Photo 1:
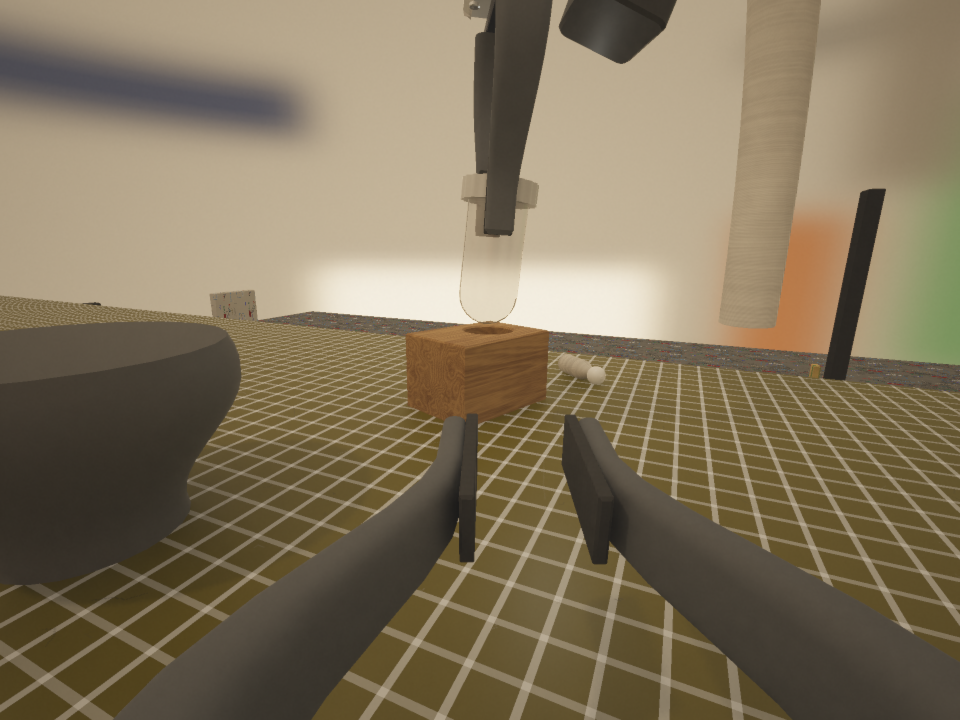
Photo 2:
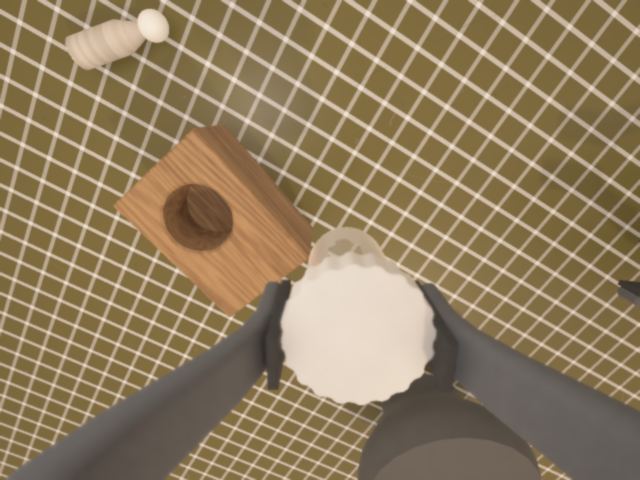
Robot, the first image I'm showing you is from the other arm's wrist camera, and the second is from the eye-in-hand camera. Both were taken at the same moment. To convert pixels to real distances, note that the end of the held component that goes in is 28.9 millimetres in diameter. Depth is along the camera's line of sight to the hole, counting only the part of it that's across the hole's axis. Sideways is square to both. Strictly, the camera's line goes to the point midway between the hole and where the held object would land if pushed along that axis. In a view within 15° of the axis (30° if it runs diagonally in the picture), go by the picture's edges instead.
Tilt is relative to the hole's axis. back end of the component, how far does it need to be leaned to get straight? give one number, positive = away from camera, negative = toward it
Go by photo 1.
-2°

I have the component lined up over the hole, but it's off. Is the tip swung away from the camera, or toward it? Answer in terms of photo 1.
Toward the camera.

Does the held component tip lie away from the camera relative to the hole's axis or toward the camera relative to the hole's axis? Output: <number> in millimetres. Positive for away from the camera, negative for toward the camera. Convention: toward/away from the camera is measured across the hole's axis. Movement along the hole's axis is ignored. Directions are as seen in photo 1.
-67.8

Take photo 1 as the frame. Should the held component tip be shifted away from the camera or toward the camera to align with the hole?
away

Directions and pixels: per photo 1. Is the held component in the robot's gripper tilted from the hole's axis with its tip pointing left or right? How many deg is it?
left, 6°

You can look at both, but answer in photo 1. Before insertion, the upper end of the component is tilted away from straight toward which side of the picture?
Right
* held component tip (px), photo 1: (484, 323)
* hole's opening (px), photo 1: (488, 329)
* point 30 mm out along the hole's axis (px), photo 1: (488, 283)
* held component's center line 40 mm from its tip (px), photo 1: (494, 241)
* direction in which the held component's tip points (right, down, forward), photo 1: [-0.11, 0.97, 0.22]
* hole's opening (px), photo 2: (197, 219)
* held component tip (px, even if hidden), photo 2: (344, 254)
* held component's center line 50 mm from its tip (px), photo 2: (352, 305)
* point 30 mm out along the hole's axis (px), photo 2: (168, 242)
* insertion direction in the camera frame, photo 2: [0.01, -0.35, 0.94]
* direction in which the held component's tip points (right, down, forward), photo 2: [0.03, -0.25, 0.97]
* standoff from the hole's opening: 15.5 mm
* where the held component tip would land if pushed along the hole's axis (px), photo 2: (342, 241)
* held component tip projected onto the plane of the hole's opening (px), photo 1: (484, 353)

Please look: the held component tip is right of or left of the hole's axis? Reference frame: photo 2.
right

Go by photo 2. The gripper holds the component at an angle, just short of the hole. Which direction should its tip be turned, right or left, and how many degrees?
Left, 3 degrees

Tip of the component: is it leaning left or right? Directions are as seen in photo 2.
Right.
